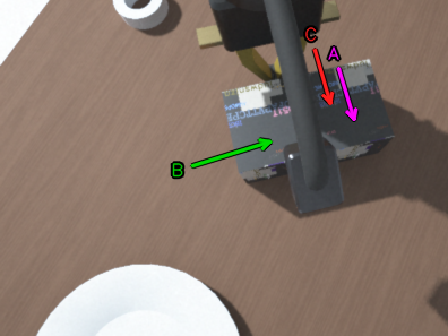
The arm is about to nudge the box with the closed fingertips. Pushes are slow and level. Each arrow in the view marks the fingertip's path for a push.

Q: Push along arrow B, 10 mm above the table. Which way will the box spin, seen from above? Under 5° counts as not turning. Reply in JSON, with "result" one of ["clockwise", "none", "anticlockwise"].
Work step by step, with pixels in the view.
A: The push goes from (192, 165) to (269, 141).
In the view, it goes mostly right.
The center of mass is at (305, 124). Projected to the push's height, it's at (304, 130).
The push's line passes through the center of mass.
Pushing right, through the center of mass, slides it with almost no turn.
Answer: {"result": "none"}
